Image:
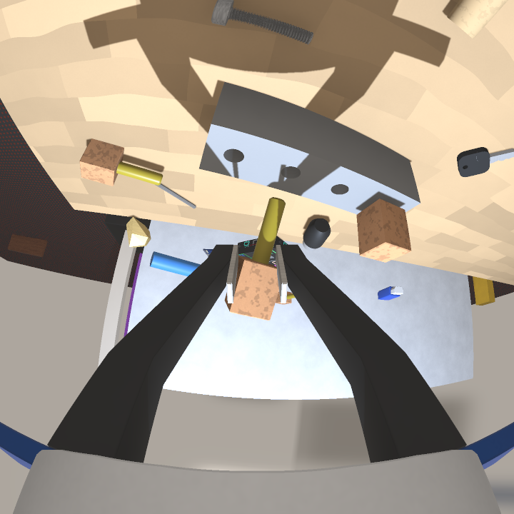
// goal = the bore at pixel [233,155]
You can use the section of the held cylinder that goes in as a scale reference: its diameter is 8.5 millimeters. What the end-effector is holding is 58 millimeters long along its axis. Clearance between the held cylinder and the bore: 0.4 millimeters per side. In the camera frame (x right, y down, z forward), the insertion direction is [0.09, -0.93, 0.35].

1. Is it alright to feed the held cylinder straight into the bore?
No. Tilt the held cylinder's back end 10° right and 23° closer to the camera, pivoting on its tip. Move the held cylinder 23.0 mm left and 19.3 mm closer to the camera. Then push it straight in.
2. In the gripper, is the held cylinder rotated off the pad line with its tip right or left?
Right
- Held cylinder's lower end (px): (278, 199)
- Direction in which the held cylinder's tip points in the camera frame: [0.28, -0.96, -0.03]
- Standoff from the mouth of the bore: 8.4 mm
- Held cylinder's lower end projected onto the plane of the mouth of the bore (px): (278, 185)
